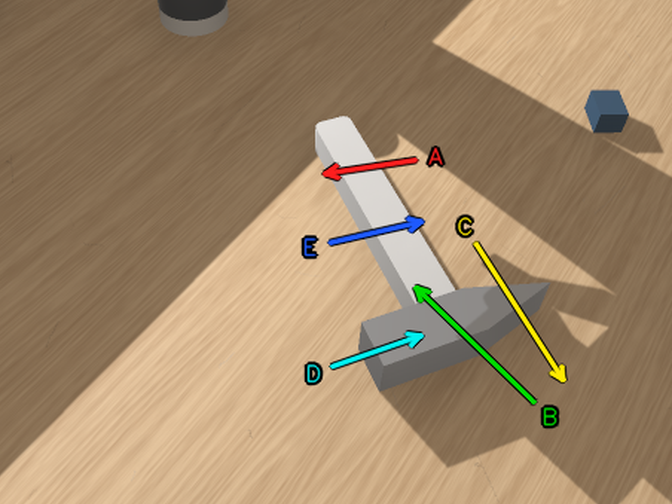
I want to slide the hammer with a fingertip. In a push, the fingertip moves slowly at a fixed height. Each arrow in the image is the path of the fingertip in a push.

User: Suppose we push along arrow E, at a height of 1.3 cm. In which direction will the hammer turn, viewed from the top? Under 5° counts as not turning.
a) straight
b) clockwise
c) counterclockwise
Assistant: b

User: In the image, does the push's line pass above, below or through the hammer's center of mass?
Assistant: Above it

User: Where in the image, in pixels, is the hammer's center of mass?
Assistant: (436, 320)

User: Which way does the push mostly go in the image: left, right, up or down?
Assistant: right
